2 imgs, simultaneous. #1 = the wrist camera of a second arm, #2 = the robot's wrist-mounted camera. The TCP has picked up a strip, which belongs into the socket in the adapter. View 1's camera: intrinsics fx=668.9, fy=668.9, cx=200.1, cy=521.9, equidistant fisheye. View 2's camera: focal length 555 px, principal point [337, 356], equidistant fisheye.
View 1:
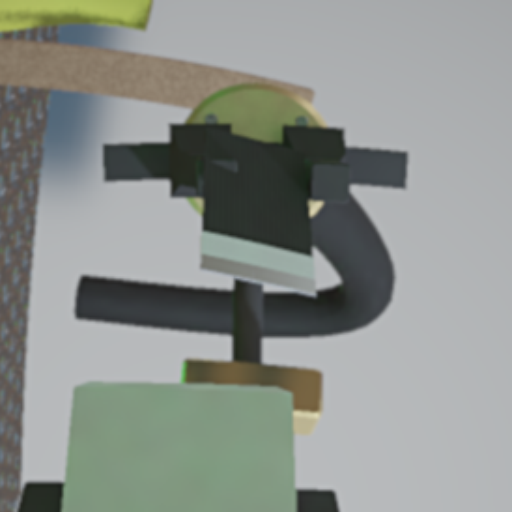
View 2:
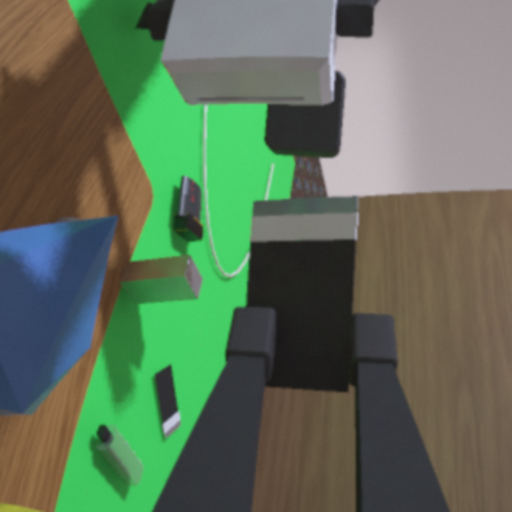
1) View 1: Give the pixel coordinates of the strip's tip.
[259, 282]
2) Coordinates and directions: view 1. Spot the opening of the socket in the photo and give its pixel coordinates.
[178, 389]
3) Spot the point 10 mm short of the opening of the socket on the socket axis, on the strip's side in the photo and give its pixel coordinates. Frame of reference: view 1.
[180, 344]
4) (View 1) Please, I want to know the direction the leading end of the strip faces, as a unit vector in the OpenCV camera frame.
[-0.03, 0.97, -0.24]
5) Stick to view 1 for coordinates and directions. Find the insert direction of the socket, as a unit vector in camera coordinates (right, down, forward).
[-0.02, 0.96, -0.28]
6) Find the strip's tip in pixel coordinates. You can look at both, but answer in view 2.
[304, 198]
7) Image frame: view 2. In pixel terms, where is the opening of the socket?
[249, 99]
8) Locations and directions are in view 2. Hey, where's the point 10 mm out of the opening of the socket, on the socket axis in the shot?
[245, 134]
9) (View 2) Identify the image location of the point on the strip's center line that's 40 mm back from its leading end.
[293, 373]
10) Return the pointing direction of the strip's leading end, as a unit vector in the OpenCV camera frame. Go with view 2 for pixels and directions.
[0.05, -1.00, 0.01]
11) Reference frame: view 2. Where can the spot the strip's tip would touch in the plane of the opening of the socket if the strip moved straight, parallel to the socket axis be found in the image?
[312, 97]
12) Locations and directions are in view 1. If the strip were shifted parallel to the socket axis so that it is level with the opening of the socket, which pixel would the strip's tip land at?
[263, 396]
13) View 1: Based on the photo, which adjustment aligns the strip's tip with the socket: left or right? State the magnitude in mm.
Left, 15.7 mm
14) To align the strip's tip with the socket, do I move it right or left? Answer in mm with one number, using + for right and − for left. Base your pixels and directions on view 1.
-15.7
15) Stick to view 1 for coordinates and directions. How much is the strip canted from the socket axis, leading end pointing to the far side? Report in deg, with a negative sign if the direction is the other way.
2
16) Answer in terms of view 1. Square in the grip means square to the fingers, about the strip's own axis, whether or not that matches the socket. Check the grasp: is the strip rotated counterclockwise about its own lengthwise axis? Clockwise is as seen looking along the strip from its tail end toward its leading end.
Yes
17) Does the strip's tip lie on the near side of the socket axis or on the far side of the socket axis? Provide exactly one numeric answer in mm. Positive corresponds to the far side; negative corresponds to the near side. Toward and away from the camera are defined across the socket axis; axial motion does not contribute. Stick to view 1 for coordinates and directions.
2.2
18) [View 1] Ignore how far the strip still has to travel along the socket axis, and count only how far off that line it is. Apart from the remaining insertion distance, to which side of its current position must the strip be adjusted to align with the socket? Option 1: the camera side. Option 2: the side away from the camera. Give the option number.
1
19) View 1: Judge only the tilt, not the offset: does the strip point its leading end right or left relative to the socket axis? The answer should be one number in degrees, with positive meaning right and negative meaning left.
-1
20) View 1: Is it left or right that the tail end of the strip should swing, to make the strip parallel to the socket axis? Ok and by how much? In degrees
Left, 1°
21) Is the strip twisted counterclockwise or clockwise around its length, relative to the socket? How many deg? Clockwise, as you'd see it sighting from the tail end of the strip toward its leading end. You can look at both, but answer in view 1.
Counterclockwise, 15°
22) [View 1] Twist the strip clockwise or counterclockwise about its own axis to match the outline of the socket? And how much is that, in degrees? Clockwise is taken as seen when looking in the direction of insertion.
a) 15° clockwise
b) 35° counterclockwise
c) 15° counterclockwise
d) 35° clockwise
a
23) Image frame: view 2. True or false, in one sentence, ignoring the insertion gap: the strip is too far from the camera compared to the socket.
False, it is not too far from the camera.
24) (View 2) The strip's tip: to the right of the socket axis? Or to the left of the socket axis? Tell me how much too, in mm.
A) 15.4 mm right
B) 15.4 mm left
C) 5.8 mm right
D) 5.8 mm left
A
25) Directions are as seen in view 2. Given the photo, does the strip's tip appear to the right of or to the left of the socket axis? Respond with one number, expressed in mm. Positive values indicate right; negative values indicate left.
15.4
